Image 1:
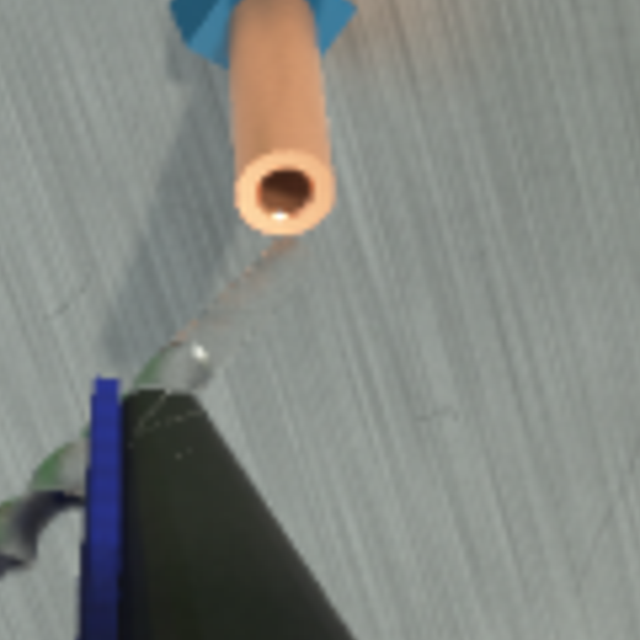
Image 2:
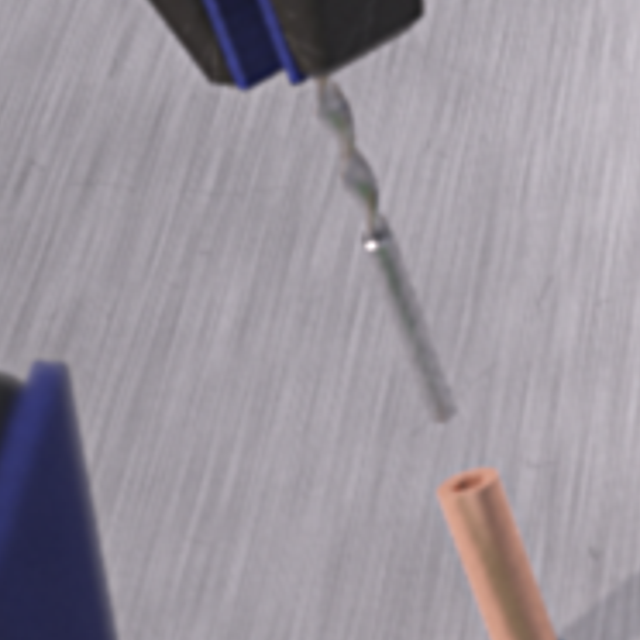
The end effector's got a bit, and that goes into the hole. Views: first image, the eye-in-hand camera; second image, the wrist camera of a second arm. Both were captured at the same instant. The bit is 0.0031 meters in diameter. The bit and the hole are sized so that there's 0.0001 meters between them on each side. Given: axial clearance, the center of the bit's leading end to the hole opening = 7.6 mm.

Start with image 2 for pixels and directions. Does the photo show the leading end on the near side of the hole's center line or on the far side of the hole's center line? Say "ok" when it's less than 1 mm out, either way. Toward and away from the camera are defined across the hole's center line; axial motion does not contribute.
ok
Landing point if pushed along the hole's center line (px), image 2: (467, 482)
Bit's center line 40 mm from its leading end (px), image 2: (328, 98)
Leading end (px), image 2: (442, 413)
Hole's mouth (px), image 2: (467, 482)
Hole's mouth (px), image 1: (285, 193)
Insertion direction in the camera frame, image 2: [0.27, 0.84, 0.48]
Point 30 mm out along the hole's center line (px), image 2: (363, 196)
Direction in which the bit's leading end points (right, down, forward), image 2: [0.13, 0.55, 0.82]
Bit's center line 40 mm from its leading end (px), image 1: (86, 465)
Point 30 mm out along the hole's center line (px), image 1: (311, 496)
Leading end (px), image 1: (291, 260)
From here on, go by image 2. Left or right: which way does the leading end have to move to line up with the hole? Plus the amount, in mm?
0.0 mm
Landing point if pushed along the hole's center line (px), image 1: (285, 193)
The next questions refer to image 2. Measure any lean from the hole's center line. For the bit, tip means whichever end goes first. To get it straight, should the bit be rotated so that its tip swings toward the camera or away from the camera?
Toward the camera
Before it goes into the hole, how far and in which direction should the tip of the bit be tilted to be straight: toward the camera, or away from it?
27° toward the camera
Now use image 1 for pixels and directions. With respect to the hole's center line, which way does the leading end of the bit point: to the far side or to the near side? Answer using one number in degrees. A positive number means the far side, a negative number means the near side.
23
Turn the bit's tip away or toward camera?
toward
